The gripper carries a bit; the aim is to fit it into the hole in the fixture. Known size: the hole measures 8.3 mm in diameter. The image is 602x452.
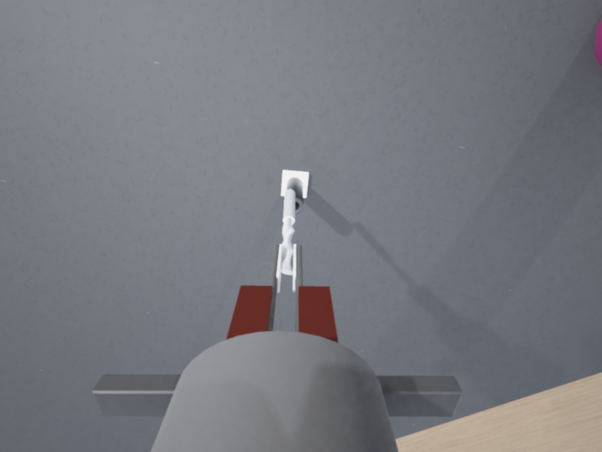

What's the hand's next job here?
Swing the bit's tail end 8.6° nearer to the camera, pivoting on its leading end. Shift the bit 3.6 mm to the right and 16.4 mm further from the camera. Then push it straight in.
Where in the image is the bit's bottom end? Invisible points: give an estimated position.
(290, 193)
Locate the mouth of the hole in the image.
(294, 206)
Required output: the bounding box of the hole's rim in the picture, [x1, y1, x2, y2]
[289, 202, 299, 211]
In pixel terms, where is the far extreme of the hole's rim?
(294, 211)
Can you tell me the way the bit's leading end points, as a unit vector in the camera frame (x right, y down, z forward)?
[-0.01, -0.58, 0.82]
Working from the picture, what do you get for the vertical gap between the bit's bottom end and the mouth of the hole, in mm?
13.2
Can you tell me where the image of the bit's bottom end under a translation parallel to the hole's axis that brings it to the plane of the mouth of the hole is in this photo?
(290, 187)
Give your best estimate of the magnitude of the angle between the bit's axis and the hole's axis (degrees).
8.6
